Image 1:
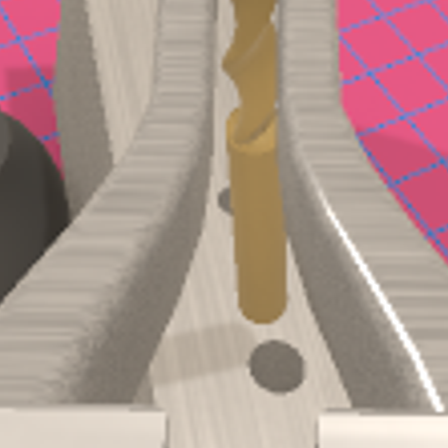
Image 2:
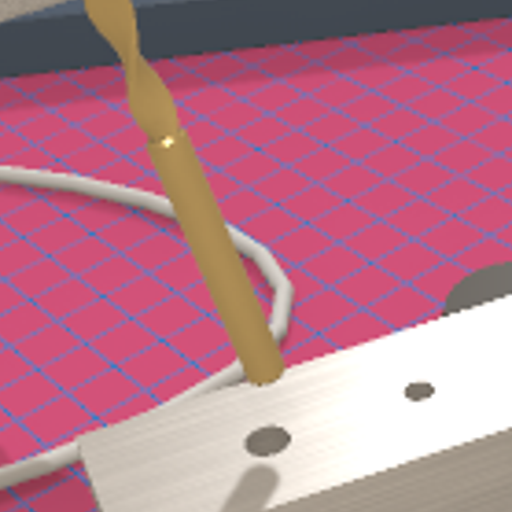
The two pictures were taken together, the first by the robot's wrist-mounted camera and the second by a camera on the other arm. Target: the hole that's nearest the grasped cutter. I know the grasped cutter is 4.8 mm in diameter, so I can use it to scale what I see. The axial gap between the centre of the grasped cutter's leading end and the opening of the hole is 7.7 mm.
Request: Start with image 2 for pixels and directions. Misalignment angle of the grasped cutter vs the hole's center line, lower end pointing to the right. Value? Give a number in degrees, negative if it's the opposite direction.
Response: 10

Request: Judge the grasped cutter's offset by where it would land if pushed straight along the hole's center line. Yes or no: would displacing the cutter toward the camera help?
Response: Yes

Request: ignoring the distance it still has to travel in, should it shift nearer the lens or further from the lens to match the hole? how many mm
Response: nearer the lens, 2 mm

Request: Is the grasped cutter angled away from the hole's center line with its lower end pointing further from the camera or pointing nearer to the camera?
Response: nearer

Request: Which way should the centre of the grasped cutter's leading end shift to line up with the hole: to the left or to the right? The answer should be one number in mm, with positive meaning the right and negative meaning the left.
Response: -2

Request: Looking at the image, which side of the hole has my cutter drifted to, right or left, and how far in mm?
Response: Right, 2 mm
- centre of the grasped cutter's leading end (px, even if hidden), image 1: (262, 302)
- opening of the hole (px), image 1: (277, 366)
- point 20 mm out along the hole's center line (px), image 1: (308, 238)
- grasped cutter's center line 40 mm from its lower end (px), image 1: (252, 75)
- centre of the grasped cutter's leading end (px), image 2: (268, 376)
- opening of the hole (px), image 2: (267, 441)
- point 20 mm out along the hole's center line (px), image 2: (238, 307)
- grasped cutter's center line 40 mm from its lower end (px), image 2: (138, 75)
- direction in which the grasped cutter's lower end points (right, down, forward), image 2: [0.32, 0.82, 0.48]
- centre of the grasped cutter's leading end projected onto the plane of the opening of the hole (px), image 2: (279, 425)
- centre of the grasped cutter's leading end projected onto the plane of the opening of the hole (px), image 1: (252, 349)

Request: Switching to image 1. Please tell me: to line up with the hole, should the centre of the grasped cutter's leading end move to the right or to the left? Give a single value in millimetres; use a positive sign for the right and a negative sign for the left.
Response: 3

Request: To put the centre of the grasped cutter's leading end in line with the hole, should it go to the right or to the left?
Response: right
